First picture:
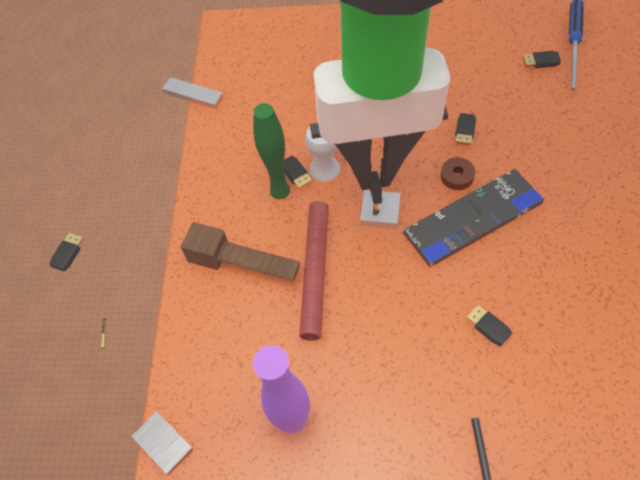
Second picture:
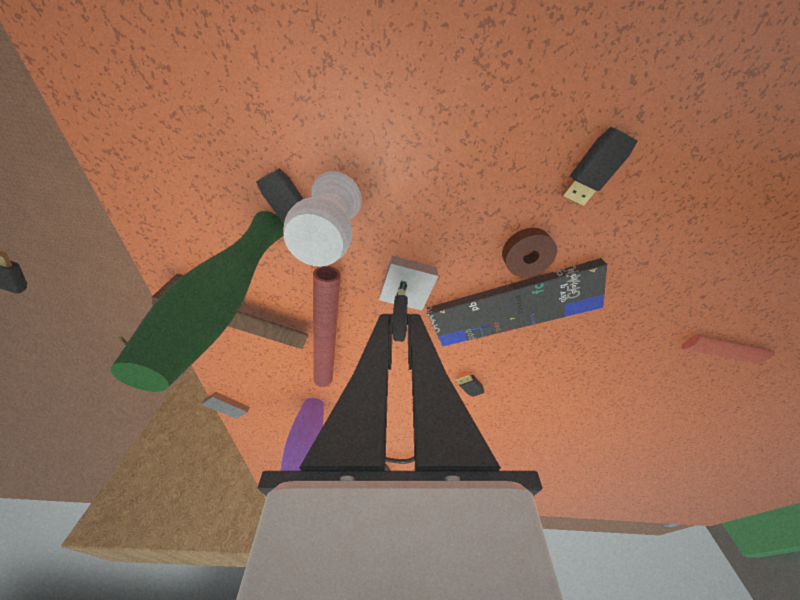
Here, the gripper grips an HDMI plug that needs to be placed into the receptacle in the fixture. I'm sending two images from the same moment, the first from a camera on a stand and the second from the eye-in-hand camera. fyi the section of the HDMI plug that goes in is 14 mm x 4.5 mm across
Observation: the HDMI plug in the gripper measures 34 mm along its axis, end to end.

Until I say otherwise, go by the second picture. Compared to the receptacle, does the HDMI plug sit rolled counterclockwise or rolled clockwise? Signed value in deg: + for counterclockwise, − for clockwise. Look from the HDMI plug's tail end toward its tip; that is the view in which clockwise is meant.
+17
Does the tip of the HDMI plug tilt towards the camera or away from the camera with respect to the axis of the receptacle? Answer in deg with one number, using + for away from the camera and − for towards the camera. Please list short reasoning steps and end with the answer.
If it were straight, the HDMI plug would be seen about 40° from end-on
It's seen about 35° from end-on
Its tail end leans 40 - 35 = 5° towards the camera, so its tip points away from the camera
Final answer: +5
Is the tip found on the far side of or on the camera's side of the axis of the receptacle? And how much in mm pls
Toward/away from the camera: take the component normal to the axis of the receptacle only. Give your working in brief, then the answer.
The second picture: tip at (401, 297), receptacle at (401, 290)
The first picture: tip at (376, 203), receptacle at (376, 208)
Let g be the gap along the axis, d the offset away from the second picture's camera, and s the offset to the right in the second picture
s ≈ 0.0 mm
In the second picture it looks 5.0 mm out along the axis: 0.62 g + 0.79 d = 5.0
In the first picture it looks 4.2 mm out along the axis: 0.55 g - 0.82 d + 0.16 s = 4.2
Solving: g = 7.9 mm, d = 0.2 mm
Final answer: far side, 0.2 mm
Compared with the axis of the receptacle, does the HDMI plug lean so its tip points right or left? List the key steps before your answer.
Tip at (401, 297)
30 mm back along its center line: (399, 327)
If it were straight, that would be at (401, 331)
The difference has a component of 1.9 px left
At about 1.76 px/mm, that's 1.9 / 1.76 = 1.1 mm
Its tail end leans asin(1.1 / 30) = 2° that way, so its tip points right
Final answer: right
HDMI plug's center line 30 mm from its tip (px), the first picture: (375, 180)
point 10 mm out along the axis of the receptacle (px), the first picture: (376, 201)
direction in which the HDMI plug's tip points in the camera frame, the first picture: [0.11, 0.58, 0.81]
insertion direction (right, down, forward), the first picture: [0.07, 0.51, 0.86]
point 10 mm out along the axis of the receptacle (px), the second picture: (401, 299)
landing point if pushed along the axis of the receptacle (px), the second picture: (401, 290)
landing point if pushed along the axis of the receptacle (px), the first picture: (376, 208)
